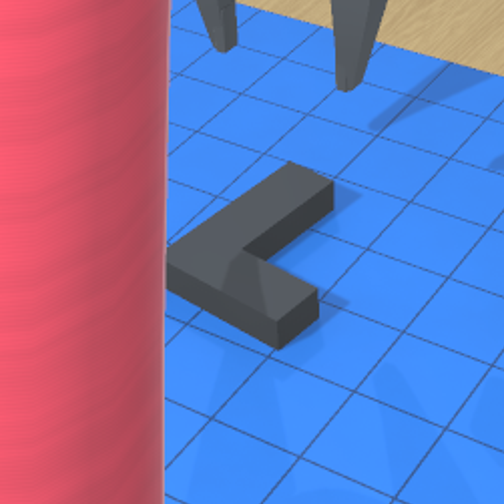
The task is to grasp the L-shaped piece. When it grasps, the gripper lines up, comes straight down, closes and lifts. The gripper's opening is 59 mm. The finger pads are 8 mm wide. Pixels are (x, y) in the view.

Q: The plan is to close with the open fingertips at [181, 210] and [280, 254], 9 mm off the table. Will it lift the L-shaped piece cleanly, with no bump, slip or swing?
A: Yes.
